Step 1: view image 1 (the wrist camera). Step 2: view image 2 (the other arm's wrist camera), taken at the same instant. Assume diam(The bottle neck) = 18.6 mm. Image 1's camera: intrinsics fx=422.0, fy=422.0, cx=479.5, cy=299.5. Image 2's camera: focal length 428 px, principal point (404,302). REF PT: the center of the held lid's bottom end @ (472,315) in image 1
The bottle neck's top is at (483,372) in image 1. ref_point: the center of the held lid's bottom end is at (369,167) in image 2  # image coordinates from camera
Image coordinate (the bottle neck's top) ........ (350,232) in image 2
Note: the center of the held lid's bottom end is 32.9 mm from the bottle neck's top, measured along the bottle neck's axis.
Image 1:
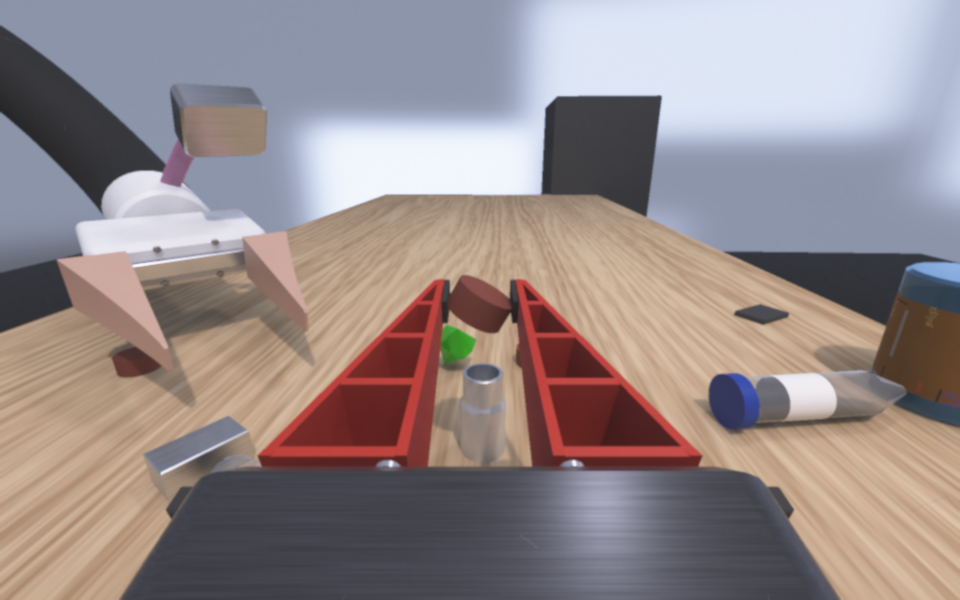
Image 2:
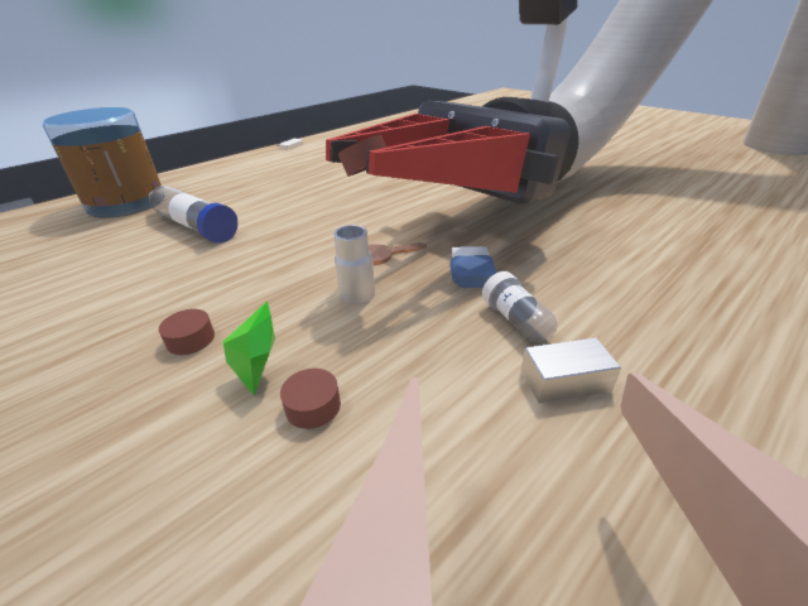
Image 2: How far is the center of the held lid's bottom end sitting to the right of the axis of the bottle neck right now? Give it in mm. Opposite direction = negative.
13.1
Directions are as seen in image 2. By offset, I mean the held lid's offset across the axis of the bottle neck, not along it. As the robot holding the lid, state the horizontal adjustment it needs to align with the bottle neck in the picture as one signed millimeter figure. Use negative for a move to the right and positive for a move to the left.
+13.1 mm
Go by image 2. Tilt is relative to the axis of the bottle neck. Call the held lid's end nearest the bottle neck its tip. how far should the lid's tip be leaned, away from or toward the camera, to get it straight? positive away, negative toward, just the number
+23°
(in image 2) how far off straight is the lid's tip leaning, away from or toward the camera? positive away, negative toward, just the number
-23°
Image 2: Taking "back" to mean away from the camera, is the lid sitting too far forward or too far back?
too far back
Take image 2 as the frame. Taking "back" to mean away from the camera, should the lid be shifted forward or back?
forward
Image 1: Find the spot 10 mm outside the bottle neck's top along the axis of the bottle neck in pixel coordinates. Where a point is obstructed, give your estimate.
(483,352)
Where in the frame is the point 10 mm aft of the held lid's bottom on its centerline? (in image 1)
(485,295)
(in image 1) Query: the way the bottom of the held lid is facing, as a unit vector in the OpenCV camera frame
[-0.49, 0.83, 0.29]
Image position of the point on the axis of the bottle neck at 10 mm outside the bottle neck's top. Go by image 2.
(348,215)
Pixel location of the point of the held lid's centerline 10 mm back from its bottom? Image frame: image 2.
(361,148)
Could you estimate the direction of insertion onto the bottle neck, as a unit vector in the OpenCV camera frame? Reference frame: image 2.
[0.03, 0.81, 0.59]
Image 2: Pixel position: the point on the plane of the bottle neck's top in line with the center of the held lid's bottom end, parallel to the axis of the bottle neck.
(373,225)
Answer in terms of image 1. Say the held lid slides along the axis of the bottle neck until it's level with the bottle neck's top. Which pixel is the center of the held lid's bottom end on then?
(473,387)
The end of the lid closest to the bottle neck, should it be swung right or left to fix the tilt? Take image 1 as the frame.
It should be swung right.
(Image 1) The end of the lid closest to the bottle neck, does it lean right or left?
It leans left.
